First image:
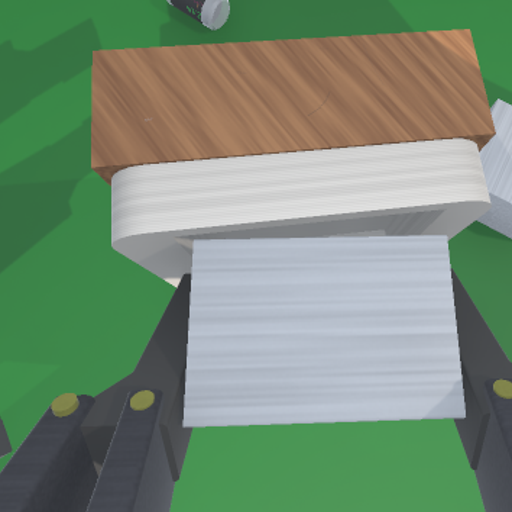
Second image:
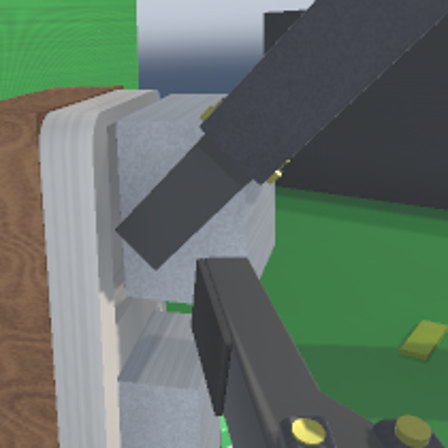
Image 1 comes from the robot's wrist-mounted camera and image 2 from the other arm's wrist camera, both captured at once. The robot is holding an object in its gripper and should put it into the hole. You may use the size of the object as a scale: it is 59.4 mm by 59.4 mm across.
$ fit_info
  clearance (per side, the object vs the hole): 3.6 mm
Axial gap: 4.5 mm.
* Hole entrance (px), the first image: (308, 253)
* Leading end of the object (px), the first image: (319, 262)
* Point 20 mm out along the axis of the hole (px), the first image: (316, 318)
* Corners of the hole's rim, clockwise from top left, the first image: (172, 236), (446, 209), (390, 262), (217, 282)
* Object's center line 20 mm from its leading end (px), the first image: (321, 331)
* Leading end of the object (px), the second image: (149, 187)
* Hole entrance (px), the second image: (136, 204)
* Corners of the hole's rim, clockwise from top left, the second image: (106, 126), (154, 102), (158, 260), (115, 327)
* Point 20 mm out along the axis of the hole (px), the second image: (191, 206)
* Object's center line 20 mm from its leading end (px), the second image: (204, 190)
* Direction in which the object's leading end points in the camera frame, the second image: [-0.92, -0.05, 0.40]
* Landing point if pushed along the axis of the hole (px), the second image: (137, 187)
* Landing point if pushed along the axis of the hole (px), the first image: (317, 248)

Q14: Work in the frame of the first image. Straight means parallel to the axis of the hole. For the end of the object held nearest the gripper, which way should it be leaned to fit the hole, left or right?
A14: right

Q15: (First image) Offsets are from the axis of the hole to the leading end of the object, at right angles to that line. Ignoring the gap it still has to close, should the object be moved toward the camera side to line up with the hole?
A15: No

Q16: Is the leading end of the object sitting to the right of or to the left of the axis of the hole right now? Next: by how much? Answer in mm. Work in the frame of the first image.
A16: Right, 3 mm

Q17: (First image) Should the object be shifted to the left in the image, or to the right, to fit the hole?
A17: It should be shifted to the left.

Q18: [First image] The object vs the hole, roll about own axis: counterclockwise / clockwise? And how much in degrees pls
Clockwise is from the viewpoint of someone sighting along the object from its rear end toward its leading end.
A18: Counterclockwise, 3 degrees

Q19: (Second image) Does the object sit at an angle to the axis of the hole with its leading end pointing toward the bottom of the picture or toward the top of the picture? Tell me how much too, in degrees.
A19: Up, 1 degree
